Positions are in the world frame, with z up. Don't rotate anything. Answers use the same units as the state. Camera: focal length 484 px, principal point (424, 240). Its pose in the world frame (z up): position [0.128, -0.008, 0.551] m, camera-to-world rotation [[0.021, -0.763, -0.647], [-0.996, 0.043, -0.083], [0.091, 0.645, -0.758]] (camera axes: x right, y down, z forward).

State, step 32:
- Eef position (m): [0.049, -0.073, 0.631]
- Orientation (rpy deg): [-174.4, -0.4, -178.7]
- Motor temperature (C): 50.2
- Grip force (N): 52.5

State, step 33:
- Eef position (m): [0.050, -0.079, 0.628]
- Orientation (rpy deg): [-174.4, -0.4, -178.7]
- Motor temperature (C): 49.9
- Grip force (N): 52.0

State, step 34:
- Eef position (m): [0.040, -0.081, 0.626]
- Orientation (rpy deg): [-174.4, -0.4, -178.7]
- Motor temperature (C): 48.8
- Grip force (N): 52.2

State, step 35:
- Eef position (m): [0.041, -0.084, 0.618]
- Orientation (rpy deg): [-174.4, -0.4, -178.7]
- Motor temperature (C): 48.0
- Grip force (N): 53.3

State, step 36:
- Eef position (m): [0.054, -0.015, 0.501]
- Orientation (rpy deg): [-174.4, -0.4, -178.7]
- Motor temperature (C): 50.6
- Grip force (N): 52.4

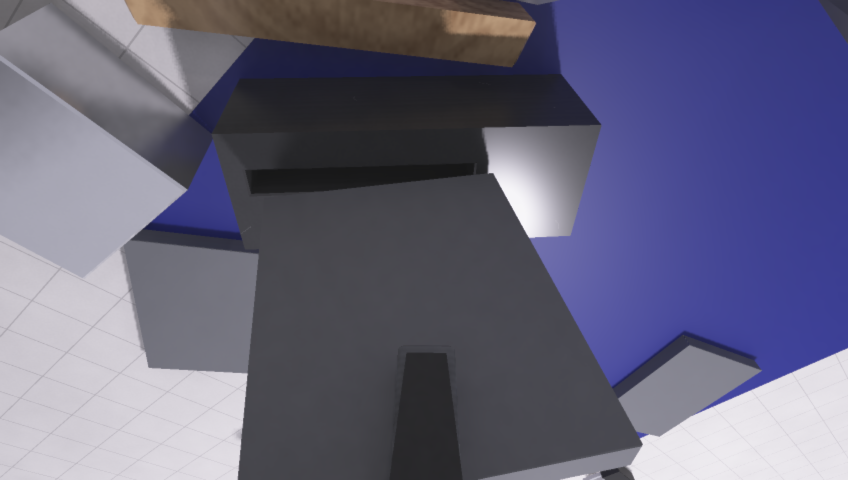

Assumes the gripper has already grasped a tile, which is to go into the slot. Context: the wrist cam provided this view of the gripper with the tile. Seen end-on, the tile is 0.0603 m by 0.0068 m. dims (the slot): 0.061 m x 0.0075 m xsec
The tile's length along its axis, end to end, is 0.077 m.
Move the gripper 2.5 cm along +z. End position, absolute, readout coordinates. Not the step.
[0.054, -0.015, 0.526]
